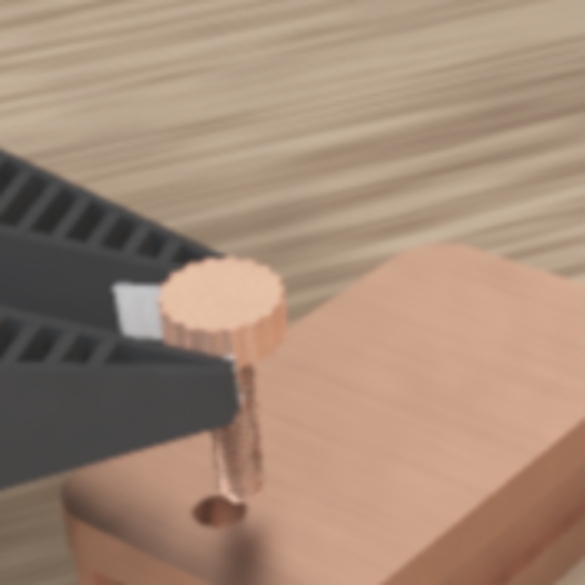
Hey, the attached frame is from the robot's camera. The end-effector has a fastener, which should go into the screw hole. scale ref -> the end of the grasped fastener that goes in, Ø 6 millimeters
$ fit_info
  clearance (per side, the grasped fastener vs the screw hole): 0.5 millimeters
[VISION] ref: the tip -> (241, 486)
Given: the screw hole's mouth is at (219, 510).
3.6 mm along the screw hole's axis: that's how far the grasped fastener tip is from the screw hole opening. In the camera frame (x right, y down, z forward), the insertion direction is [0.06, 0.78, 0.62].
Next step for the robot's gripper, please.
Swing the fastener's rear end 5.1° further from the camera, pivoting on its tip. Move the fastener 3 mm to the left. Then slide it straight in.
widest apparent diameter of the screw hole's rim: 56 px
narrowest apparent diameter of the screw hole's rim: 33 px
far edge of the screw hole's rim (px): (218, 494)
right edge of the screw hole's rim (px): (247, 508)
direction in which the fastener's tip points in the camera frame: [0.06, 0.72, 0.69]
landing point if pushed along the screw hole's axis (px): (243, 510)
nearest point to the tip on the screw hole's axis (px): (217, 487)
